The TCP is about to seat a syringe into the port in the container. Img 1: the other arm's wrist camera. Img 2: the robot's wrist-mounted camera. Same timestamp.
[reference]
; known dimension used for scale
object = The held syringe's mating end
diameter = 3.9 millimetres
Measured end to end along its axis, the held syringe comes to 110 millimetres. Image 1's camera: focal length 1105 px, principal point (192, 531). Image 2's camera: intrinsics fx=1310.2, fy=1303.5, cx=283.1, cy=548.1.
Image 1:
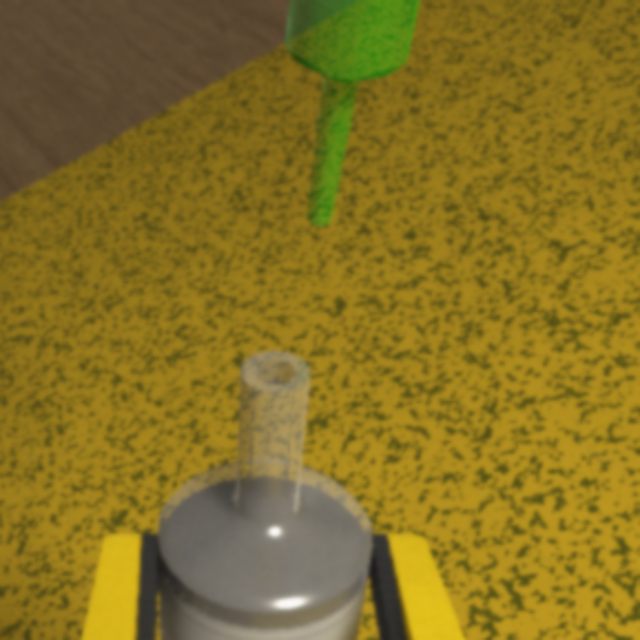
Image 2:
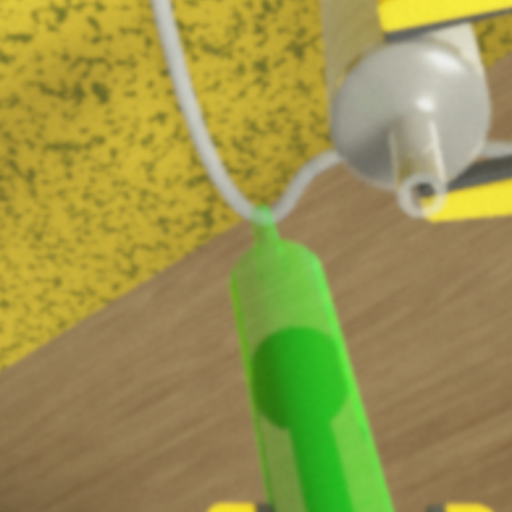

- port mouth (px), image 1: (275, 371)
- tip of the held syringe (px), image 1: (318, 218)
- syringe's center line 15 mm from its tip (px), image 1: (336, 108)
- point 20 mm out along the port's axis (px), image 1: (286, 208)
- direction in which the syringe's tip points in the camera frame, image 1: [-0.05, 0.61, 0.79]
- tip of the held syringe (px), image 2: (260, 213)
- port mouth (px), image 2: (422, 195)
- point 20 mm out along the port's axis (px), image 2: (433, 264)
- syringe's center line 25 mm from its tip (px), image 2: (278, 292)
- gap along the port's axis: 5.1 mm
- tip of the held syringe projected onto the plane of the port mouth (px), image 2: (260, 197)
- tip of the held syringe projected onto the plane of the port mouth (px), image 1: (315, 254)

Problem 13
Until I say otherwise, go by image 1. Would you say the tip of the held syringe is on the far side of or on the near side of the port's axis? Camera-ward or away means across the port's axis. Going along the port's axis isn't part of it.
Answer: far side

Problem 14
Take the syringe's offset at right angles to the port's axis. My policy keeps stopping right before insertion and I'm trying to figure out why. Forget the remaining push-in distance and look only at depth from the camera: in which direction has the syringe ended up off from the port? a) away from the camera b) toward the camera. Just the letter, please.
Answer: a

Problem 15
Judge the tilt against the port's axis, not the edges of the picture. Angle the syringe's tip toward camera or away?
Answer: toward

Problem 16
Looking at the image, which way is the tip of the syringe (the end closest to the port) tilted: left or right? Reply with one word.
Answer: left

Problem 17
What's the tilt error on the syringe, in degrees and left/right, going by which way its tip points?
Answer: 3° left
